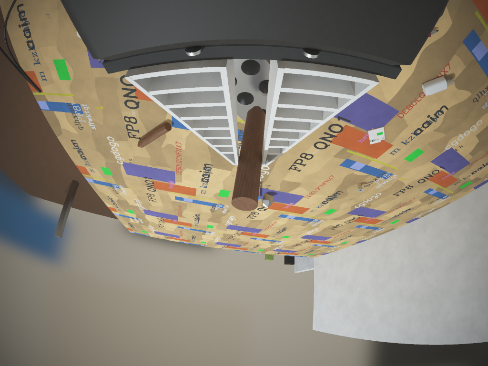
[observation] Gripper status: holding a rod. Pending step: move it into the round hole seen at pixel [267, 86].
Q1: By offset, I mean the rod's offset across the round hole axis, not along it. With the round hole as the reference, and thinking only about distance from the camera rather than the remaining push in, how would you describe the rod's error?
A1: Further from the camera than the target
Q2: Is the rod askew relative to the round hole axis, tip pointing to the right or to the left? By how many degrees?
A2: 2.2° right
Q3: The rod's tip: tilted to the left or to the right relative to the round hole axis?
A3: Right
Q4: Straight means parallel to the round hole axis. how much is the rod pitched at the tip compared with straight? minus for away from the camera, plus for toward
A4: -7.5°
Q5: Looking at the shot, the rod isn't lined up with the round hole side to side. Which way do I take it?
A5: Right
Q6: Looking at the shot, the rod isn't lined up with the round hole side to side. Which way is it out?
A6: Left
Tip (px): (256, 109)
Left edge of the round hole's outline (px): (258, 86)
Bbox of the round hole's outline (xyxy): [258, 79, 276, 93]
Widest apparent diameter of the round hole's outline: 18 px
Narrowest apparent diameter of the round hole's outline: 14 px
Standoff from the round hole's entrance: 14.7 mm
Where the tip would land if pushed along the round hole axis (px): (257, 98)
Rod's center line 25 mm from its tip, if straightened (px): (255, 130)
